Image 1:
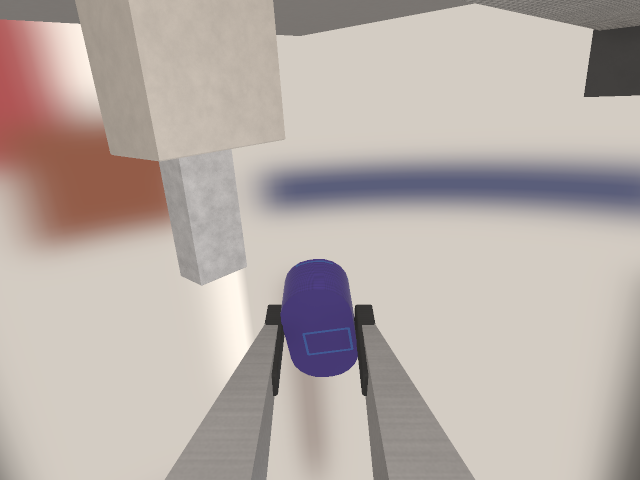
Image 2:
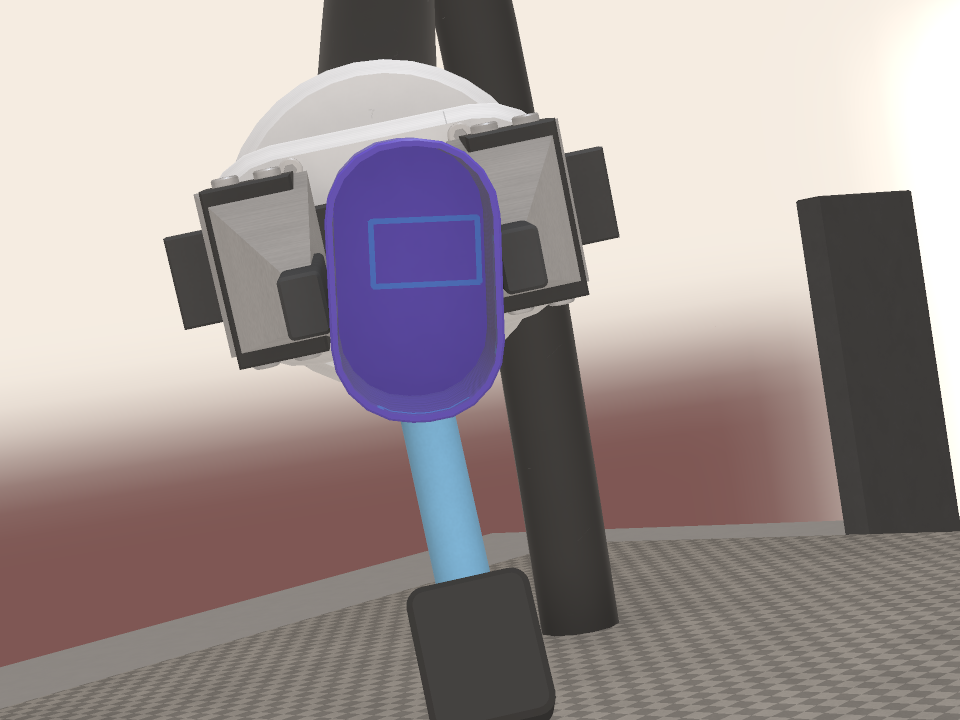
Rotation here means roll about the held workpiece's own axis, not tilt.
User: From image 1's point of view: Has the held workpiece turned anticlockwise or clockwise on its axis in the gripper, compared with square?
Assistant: anticlockwise

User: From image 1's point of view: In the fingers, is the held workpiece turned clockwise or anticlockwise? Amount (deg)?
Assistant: anticlockwise, 10 degrees

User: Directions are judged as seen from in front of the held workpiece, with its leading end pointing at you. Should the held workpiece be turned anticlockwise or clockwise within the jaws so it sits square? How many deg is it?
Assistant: anticlockwise, 10 degrees
